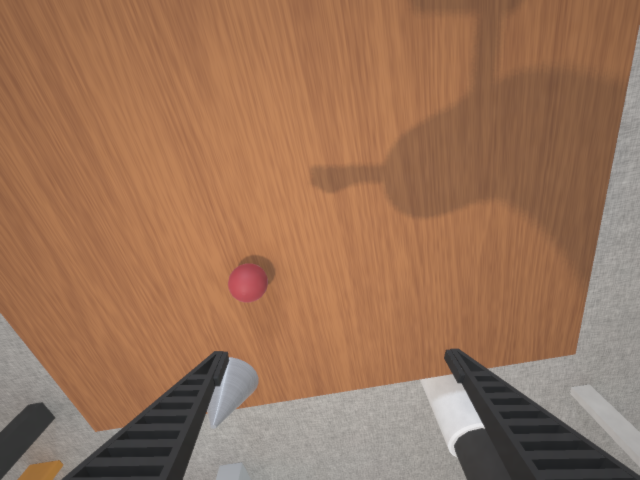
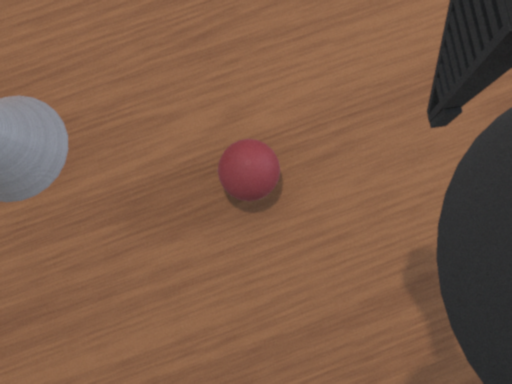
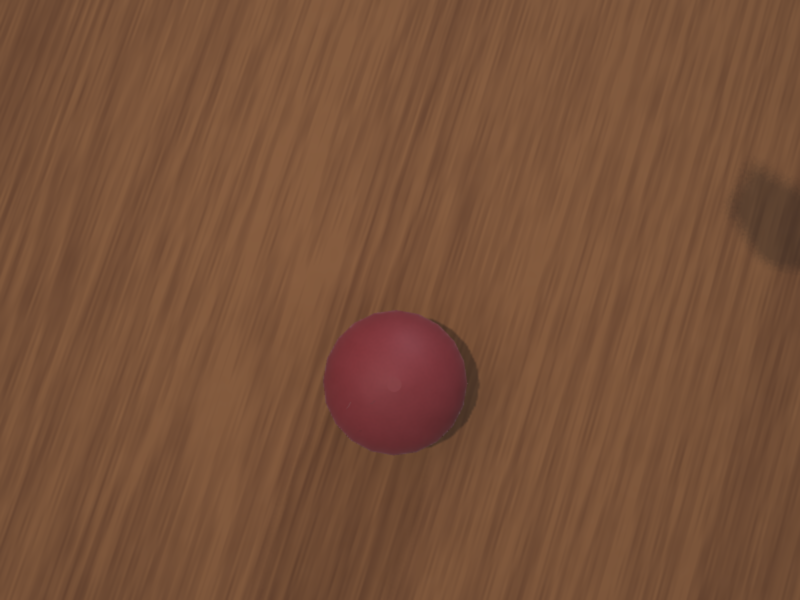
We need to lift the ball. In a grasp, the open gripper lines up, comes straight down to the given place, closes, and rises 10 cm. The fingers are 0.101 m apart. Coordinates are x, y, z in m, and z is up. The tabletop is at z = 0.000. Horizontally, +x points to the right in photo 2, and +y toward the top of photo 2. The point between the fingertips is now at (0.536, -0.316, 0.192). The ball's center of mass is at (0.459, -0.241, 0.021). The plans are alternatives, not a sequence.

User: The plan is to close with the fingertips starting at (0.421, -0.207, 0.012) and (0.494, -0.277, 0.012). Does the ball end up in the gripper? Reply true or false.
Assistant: true

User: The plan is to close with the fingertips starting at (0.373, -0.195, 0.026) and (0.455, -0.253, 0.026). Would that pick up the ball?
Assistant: No.

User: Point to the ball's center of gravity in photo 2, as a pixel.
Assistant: (248, 170)

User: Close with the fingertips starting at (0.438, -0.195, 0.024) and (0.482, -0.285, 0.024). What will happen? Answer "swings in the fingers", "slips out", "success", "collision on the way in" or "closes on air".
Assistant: success

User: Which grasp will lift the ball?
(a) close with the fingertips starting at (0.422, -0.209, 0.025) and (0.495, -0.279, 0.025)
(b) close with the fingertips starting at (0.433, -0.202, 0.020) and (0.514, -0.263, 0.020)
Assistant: (a)

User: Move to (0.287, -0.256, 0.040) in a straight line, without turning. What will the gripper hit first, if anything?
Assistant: The cone

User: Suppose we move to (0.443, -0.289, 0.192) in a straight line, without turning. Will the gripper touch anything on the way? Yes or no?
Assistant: No
